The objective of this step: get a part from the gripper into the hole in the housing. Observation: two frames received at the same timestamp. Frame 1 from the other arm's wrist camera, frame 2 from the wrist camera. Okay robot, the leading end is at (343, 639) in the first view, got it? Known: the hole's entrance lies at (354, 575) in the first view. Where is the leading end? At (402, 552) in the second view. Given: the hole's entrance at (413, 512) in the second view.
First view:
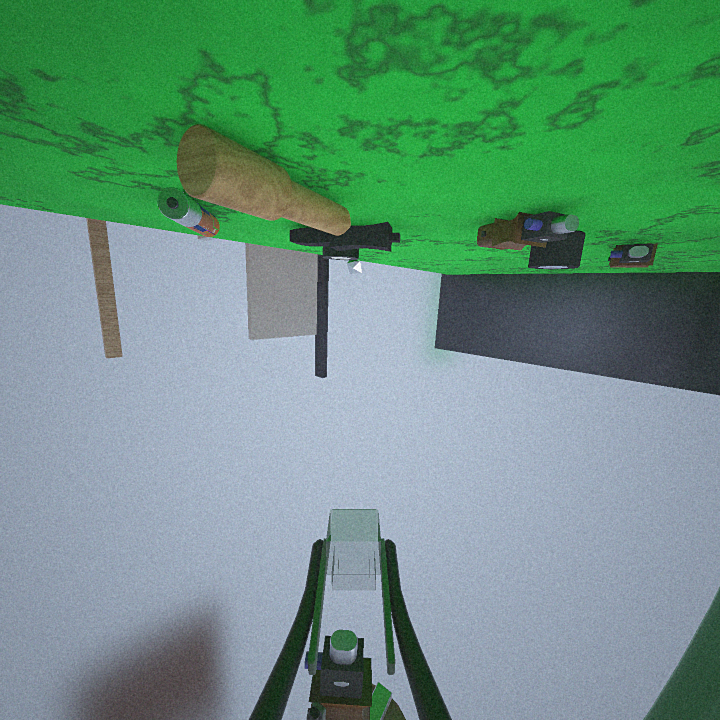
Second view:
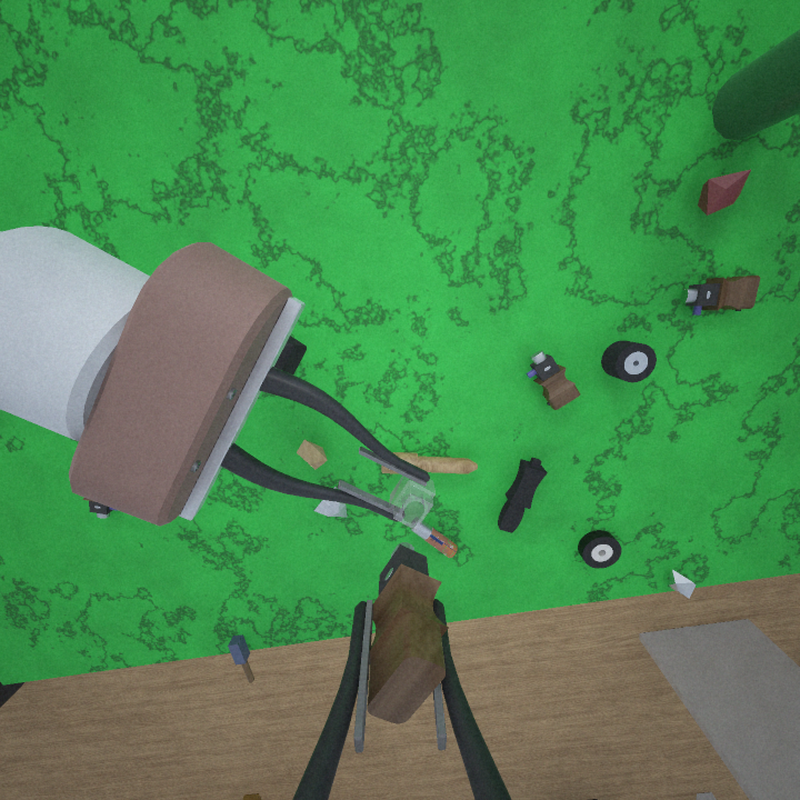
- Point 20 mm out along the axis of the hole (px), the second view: (415, 539)
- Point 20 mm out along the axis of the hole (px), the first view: (354, 617)
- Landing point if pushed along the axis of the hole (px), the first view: (343, 585)
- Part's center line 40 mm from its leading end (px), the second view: (404, 655)
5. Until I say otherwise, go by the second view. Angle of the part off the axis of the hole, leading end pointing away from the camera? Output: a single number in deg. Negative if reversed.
-3
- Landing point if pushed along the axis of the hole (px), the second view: (401, 514)
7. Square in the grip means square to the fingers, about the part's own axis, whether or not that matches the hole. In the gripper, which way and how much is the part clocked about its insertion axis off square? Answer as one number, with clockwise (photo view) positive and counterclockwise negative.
31°
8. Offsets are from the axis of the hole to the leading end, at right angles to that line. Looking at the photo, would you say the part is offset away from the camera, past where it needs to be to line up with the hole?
Yes
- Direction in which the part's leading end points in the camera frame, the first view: [0.05, -0.97, -0.25]
